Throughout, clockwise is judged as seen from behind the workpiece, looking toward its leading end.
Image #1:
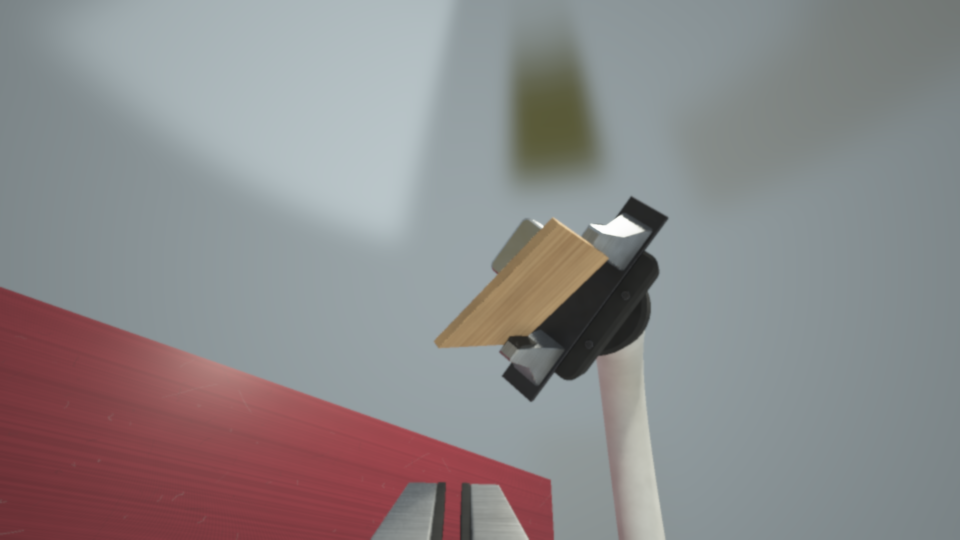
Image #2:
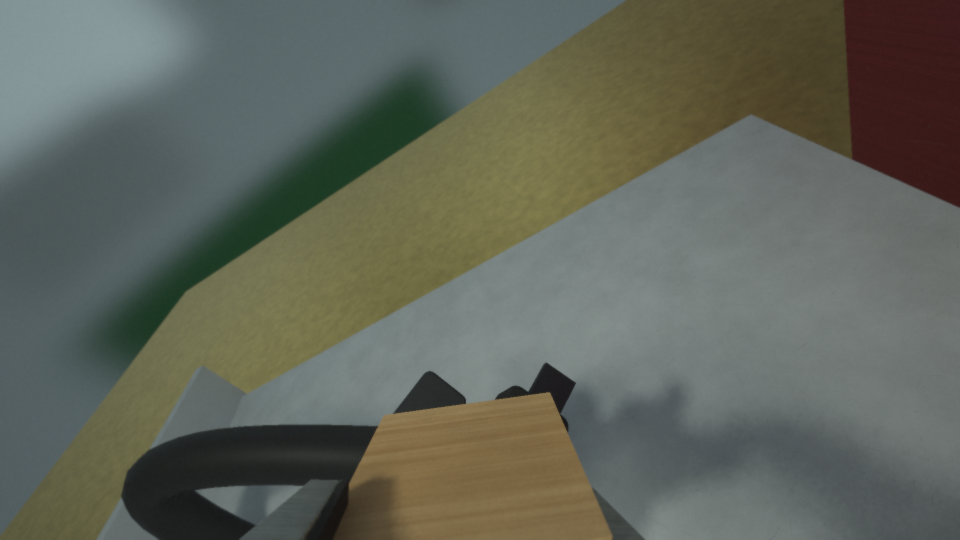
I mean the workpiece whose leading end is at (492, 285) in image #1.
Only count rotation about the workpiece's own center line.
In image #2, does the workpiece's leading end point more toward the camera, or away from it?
away
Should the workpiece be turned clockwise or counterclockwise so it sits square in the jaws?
clockwise
